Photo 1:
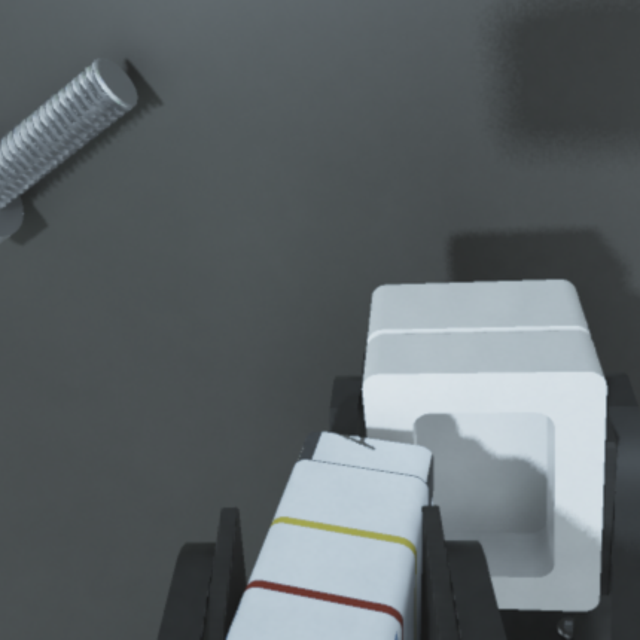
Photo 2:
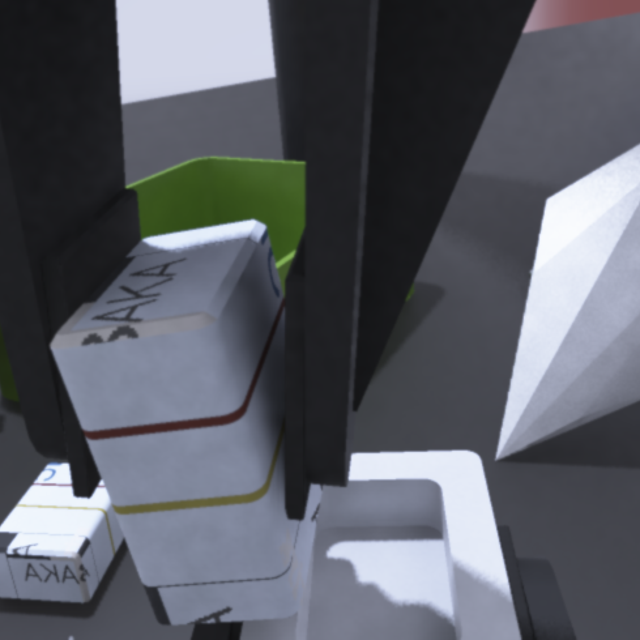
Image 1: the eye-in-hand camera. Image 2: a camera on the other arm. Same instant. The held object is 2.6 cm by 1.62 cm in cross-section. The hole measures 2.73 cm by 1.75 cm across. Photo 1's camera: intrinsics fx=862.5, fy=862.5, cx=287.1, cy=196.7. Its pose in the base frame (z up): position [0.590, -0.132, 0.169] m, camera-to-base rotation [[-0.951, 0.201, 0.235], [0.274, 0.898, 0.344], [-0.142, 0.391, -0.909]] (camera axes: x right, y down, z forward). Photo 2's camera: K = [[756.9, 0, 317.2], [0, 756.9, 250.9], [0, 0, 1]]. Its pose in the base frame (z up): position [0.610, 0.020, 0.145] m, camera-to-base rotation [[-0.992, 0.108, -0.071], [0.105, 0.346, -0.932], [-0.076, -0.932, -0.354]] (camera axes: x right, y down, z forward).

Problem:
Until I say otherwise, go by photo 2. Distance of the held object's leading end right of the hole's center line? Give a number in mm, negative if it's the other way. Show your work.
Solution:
Leading end at x=251, y=537, hole at x=376, y=553
Gap along the axis ≈ 2.9 mm
Pushed straight in, it lands at x=254, y=556
Its miss has a component of 122.0 px left
Scale that way ≈ 8.34 px/mm
Offset = 122.0 / 8.34 = 14.6 mm
Answer: -14.6
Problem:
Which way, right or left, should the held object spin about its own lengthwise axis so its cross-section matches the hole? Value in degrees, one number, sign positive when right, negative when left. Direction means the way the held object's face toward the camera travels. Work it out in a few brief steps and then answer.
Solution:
Across its leading end, its midline runs from x=195, y=541 to x=310, y=532
Matched to the hole, that would run from x=194, y=544 to x=310, y=529
So it's rolled about 4° left
Answer: 4
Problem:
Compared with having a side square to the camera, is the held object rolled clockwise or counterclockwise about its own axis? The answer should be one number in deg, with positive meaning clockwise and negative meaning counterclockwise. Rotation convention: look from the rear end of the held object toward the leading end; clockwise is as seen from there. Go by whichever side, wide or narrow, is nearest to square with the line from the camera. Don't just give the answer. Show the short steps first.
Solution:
Across its leading end, its midline runs from x=195, y=541 to x=310, y=532
Square to the camera, that would run from x=193, y=559 to x=308, y=515
So it's rolled about 24° clockwise
Answer: 24
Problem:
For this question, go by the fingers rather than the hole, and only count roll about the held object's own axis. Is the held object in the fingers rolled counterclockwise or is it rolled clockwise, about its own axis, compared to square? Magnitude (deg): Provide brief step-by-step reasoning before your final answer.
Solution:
Across its leading end, its midline runs from x=195, y=541 to x=310, y=532
Square in the fingers, that would run from x=195, y=542 to x=310, y=532
So it's rolled about 0°
Answer: 0 deg
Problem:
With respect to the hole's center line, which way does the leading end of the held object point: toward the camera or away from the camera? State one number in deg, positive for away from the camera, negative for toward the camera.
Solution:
-1
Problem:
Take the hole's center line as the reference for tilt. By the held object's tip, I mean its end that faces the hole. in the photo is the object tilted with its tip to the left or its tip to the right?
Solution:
right
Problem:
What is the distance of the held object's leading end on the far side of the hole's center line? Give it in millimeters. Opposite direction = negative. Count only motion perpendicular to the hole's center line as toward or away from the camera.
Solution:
1.9
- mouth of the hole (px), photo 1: x=485, y=498
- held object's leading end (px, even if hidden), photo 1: x=371, y=513
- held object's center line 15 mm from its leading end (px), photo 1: x=346, y=607
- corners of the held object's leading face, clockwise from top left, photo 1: x=314, y=431, x=427, y=448, x=425, y=591, x=321, y=571
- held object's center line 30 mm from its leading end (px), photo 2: x=182, y=315
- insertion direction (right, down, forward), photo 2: [0.08, 0.93, 0.36]
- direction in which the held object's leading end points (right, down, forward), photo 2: [0.21, 0.91, 0.35]
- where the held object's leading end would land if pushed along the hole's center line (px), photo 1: x=372, y=497
